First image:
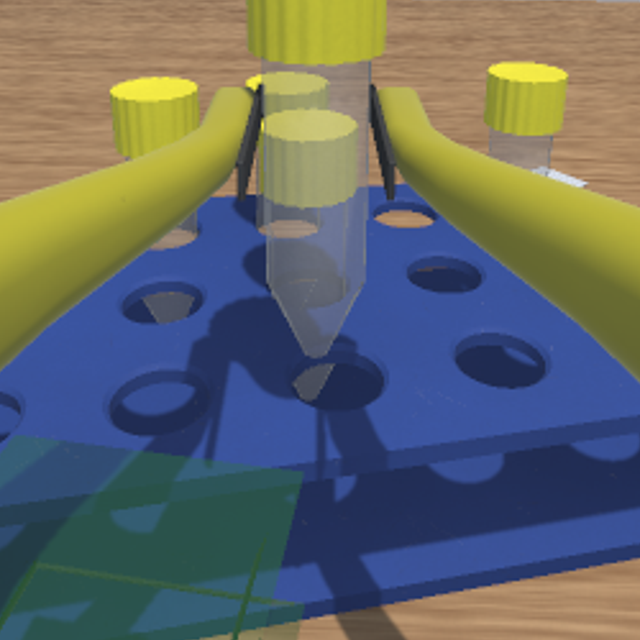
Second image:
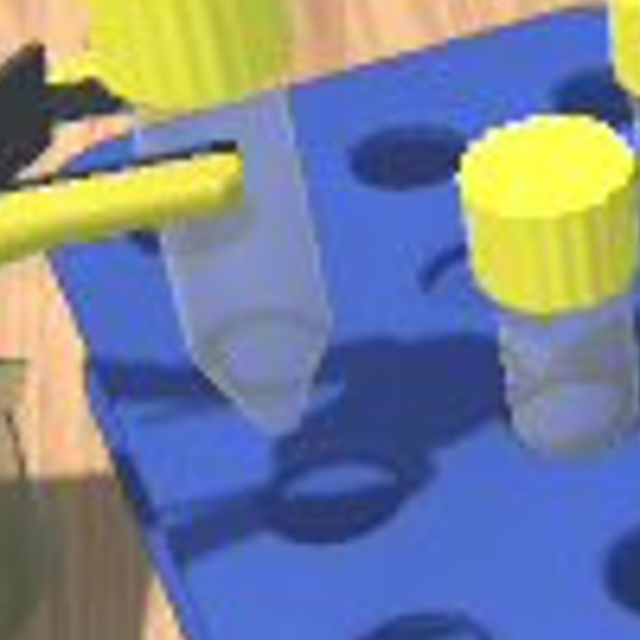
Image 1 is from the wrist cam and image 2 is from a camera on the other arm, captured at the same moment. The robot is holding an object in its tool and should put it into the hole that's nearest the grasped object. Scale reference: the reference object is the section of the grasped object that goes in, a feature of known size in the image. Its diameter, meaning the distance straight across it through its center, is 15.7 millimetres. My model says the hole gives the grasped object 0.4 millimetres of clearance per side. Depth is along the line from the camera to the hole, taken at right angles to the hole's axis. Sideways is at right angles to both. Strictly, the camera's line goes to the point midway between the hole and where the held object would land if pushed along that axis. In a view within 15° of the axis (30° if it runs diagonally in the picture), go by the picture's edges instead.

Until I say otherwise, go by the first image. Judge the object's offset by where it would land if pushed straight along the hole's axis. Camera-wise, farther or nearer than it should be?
Nearer
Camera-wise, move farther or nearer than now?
Farther
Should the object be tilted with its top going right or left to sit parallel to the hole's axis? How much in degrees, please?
0 deg
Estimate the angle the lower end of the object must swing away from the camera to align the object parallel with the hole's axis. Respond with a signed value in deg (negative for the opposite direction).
0
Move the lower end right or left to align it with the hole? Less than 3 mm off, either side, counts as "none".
right
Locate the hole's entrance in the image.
[337, 375]
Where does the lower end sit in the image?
[315, 350]
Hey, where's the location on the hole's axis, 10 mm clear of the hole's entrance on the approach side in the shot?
[337, 326]
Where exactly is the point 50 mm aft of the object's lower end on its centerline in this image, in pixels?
[316, 56]
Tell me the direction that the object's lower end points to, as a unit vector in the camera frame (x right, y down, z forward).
[-0.01, 0.94, 0.33]
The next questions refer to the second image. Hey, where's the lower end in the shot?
[280, 425]
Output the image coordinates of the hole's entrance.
[333, 489]
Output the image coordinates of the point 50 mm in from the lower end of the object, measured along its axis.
[198, 63]
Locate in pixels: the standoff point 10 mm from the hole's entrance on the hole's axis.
[320, 426]
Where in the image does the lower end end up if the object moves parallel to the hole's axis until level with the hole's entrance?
[292, 477]
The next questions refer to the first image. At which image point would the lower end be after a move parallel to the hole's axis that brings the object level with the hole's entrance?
[315, 391]
